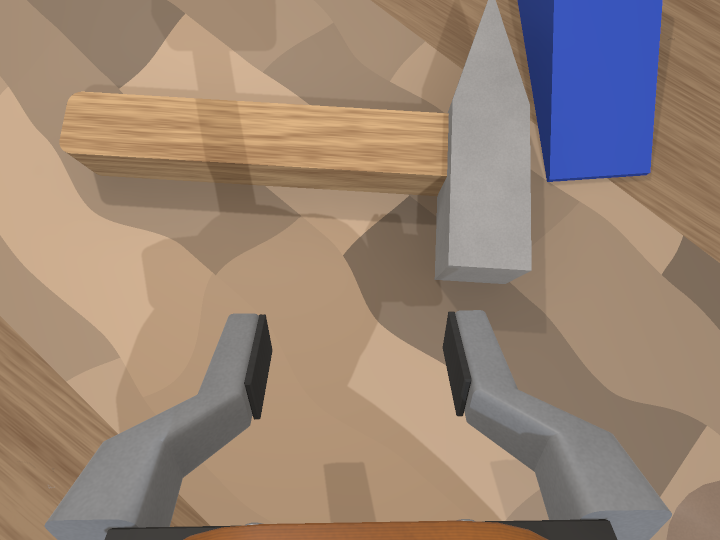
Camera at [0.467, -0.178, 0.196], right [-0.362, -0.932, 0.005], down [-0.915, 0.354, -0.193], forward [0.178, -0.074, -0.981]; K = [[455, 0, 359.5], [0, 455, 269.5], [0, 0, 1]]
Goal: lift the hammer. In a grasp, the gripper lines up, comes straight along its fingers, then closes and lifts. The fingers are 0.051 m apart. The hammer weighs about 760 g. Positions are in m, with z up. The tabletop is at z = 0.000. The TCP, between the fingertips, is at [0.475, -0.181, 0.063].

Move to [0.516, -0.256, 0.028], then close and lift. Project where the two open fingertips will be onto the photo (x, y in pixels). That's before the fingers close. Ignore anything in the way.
[433, 171] and [562, 169]

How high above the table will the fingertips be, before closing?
0.028 m

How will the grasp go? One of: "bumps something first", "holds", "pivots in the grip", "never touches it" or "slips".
holds
